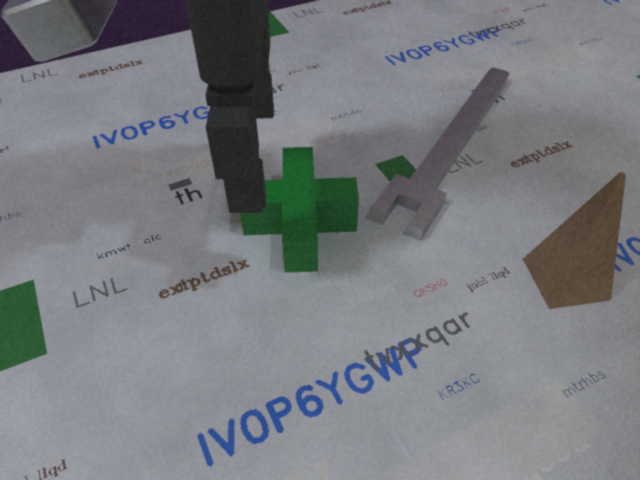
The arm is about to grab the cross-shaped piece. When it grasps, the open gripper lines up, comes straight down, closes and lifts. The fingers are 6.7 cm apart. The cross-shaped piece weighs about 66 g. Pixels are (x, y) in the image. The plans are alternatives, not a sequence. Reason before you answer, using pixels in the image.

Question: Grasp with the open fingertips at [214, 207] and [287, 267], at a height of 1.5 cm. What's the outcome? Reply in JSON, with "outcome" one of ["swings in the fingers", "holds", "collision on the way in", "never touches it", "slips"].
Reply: Way in: clear.
The fingers overlap it by 1.3 cm from their tips.
They meet a corner or a slope.
That's too steep for friction to hold.
Answer: {"outcome": "slips"}

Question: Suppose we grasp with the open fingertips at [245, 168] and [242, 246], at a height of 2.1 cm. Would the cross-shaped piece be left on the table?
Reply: Way in: clear.
The fingers overlap it by 0.7 cm from their tips.
Width at the pads: 1.9 cm
Once gripped, the pads press on it head-on.
Weight: about 66 g
Center of mass: [299, 206], 3.2 cm horizontally from the middle of where it's gripped
The pads can hold that.
Answer: No.

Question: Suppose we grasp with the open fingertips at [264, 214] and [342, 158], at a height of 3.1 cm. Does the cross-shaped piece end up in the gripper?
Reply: Way in: clear.
Between the pads: nothing. They close 0.3 cm short of it.
Answer: No
